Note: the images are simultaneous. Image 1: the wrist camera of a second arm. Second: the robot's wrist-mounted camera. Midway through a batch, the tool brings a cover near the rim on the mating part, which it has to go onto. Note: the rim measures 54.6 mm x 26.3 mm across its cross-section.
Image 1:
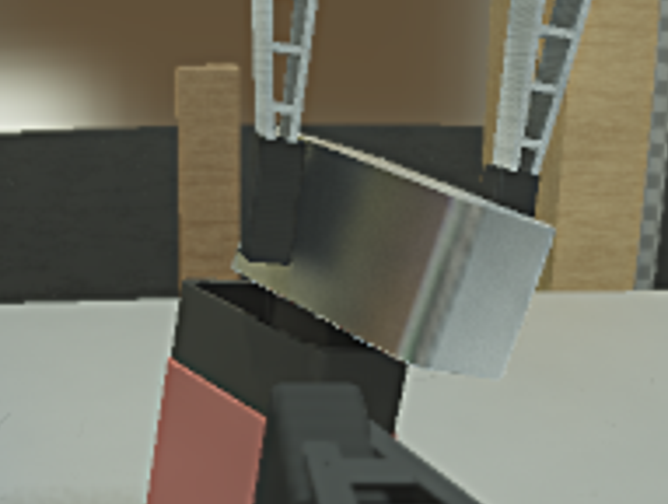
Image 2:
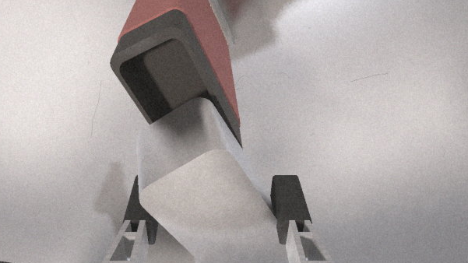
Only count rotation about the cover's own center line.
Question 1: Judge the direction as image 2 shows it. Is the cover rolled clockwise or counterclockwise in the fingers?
Counterclockwise
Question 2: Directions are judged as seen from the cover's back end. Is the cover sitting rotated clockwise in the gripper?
No
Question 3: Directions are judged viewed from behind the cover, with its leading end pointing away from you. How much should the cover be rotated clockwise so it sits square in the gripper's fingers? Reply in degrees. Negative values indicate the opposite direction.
29
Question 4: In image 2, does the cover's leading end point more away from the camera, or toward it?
Away
